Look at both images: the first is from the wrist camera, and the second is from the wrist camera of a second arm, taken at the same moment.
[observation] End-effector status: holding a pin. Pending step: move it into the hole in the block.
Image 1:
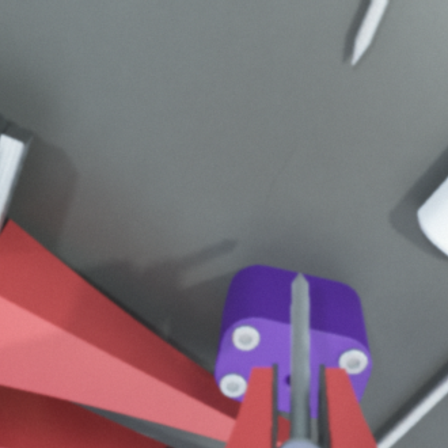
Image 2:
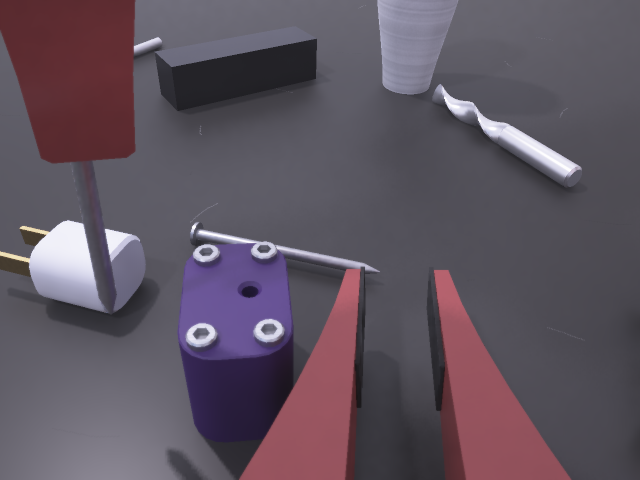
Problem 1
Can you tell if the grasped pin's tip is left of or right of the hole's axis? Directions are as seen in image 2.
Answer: left
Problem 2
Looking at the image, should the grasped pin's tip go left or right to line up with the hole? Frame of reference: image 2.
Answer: right
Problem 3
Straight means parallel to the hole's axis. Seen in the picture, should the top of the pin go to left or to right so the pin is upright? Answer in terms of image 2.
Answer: left
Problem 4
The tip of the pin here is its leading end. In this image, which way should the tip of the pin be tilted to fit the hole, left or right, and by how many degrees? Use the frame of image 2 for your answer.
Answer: Right, 3.5 degrees
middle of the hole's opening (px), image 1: (293, 382)
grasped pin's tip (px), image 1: (300, 273)
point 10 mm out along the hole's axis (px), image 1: (294, 405)
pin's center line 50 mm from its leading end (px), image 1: (300, 406)
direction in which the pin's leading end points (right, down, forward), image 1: [0.11, -0.54, 0.83]
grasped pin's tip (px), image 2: (111, 313)
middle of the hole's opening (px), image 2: (249, 289)
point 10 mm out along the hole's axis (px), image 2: (247, 257)
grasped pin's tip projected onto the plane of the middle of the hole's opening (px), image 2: (112, 317)
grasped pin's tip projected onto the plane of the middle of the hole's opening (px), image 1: (299, 271)
